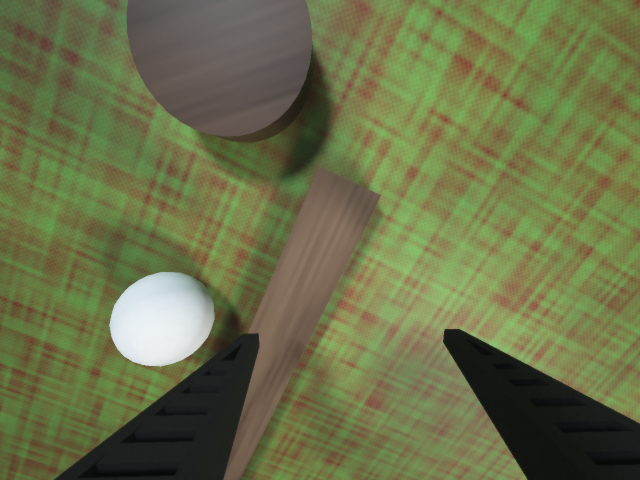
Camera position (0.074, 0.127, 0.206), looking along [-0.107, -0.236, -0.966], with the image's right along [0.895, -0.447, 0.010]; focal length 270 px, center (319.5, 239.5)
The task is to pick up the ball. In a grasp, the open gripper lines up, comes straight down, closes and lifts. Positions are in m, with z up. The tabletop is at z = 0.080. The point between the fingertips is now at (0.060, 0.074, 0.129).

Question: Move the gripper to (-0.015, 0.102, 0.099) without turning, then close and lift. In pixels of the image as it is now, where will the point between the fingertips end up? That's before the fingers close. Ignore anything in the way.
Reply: (162, 314)

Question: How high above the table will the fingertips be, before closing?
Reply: 0.019 m

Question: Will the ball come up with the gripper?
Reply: Yes.
